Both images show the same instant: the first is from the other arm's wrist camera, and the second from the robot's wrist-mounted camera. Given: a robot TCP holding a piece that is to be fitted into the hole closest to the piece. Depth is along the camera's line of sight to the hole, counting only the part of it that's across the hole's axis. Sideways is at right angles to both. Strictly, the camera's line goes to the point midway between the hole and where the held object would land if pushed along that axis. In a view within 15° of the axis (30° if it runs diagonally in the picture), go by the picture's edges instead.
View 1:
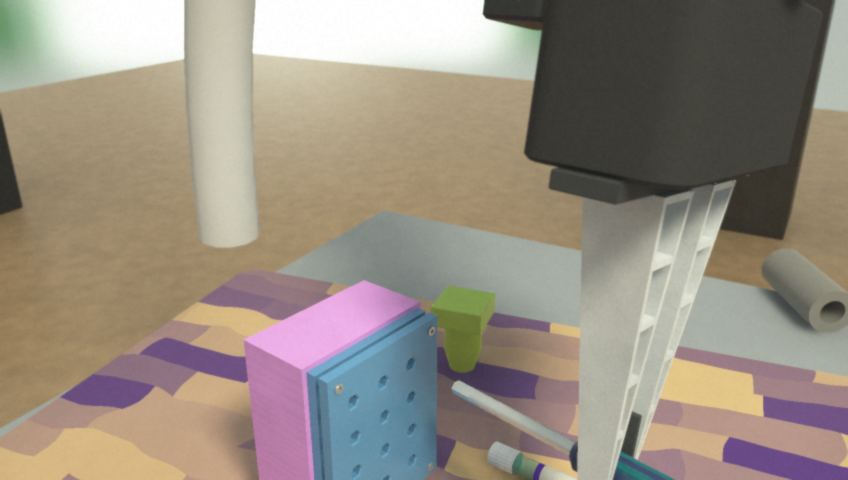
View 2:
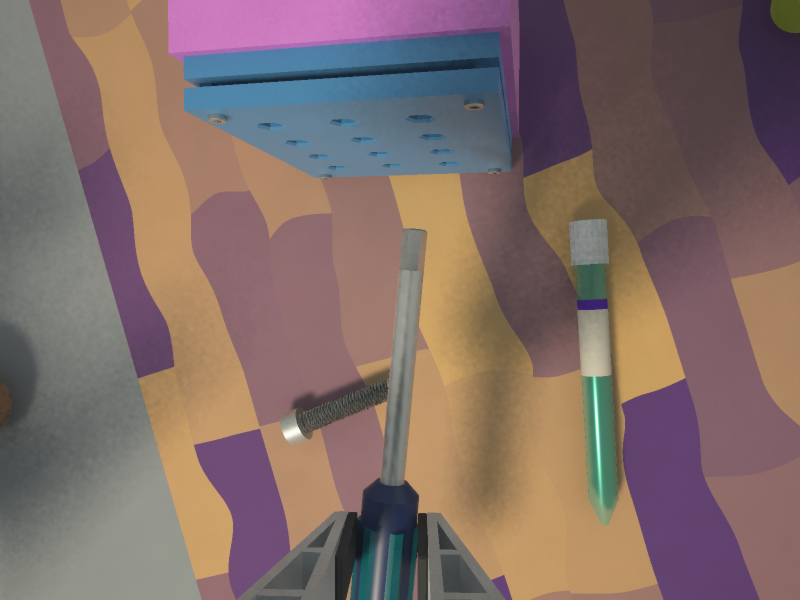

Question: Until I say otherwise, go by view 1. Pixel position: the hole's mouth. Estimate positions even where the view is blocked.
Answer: [411, 364]
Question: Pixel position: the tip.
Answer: [455, 386]
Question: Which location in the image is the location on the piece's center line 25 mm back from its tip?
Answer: [499, 410]
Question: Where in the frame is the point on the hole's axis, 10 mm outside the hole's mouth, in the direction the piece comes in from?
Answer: [428, 372]
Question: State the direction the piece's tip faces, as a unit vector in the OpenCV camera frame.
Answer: [-0.72, -0.27, 0.64]
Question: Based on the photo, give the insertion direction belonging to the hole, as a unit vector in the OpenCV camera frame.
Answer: [-0.77, -0.25, 0.58]
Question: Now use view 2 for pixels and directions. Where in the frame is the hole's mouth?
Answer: [420, 118]
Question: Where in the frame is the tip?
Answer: [415, 229]
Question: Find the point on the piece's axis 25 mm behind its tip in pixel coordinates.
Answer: [405, 332]
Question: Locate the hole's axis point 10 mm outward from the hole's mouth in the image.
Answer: [420, 160]
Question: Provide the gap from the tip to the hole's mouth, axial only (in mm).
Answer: 26.5
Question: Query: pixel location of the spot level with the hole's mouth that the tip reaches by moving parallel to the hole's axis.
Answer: [415, 119]
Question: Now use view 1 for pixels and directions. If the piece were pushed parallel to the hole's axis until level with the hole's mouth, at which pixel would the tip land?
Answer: [409, 365]
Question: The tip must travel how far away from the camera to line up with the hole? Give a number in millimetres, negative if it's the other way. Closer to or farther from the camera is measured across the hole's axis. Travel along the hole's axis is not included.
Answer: 1.0
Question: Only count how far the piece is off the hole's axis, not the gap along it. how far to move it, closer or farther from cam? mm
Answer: farther, 1.0 mm
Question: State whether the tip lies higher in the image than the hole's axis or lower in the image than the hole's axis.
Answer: lower
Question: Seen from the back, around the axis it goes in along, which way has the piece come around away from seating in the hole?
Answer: Clockwise
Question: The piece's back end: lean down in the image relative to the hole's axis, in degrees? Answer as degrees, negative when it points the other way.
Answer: 3
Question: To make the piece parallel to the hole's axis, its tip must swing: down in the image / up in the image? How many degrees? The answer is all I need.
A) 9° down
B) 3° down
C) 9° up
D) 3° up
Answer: B
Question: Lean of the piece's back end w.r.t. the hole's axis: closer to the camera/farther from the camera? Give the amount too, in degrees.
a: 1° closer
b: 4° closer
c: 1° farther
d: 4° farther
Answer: b
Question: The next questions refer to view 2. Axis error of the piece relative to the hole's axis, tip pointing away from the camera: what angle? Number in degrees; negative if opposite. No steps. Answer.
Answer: -1
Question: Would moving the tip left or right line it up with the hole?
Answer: right
